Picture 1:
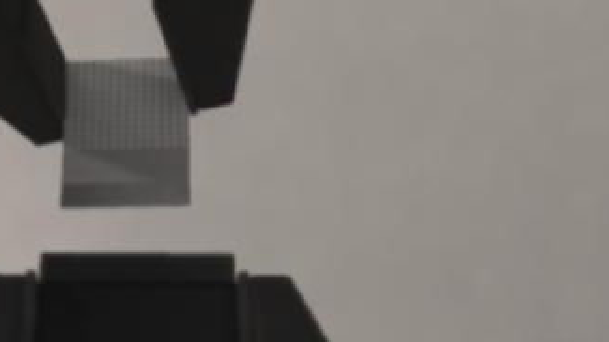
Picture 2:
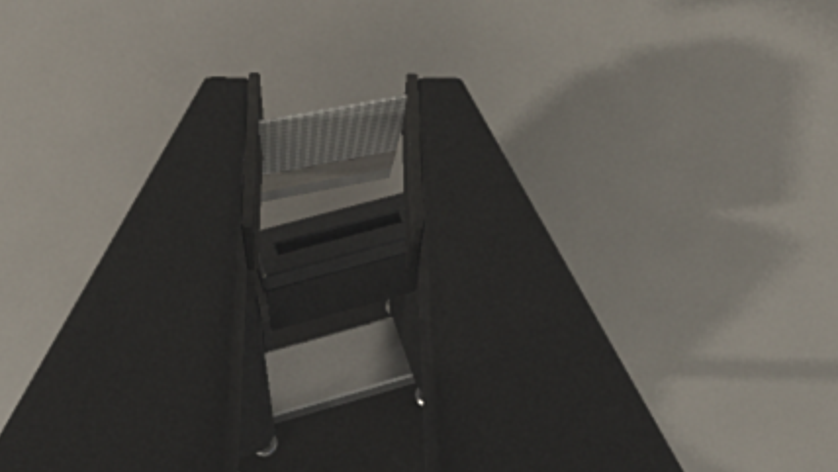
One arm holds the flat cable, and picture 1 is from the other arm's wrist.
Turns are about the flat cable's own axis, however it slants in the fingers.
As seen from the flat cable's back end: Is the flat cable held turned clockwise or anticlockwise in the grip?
anticlockwise
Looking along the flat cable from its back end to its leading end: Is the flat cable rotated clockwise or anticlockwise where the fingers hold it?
anticlockwise
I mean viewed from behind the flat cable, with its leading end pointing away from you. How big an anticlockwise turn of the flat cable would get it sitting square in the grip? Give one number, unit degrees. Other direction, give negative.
-13
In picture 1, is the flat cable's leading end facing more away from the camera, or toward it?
toward
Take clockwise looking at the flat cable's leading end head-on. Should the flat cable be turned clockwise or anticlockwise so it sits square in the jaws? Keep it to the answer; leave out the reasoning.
anticlockwise
